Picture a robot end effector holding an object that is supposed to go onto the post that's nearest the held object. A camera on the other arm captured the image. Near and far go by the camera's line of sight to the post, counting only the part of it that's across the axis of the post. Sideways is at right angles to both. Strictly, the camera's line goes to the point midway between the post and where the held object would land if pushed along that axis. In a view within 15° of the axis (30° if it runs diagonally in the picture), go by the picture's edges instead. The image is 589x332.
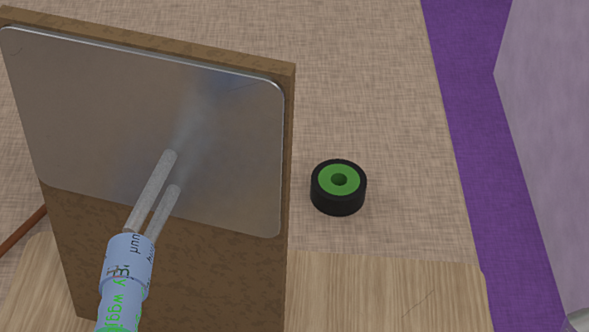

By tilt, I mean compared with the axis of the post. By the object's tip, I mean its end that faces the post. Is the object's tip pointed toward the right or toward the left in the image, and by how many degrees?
Toward the left, 13°
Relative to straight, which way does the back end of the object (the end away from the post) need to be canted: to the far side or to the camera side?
Far side
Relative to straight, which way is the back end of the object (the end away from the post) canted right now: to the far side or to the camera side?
Camera side
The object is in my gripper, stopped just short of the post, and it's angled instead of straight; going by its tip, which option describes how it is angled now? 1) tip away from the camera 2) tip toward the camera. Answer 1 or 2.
1
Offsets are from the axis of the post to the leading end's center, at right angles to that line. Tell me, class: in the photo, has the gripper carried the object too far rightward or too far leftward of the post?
It has carried it too far rightward.
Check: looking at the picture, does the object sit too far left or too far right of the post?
Too far right
